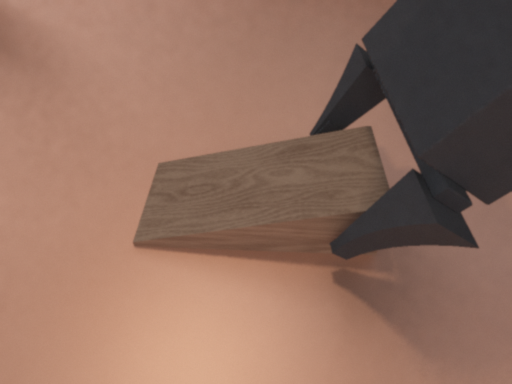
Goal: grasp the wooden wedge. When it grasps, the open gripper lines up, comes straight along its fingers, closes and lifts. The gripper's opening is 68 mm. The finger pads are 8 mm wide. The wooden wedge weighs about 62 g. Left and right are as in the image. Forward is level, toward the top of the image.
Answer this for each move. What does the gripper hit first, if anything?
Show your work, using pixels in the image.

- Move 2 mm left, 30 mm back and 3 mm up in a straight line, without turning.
Path of the gripper's tip: [324, 188] to [330, 233]
Height above the table: 12 mm to 16 mm
After 10 mm, a finger hits the wooden wedge at [311, 150].
Answer: The wooden wedge
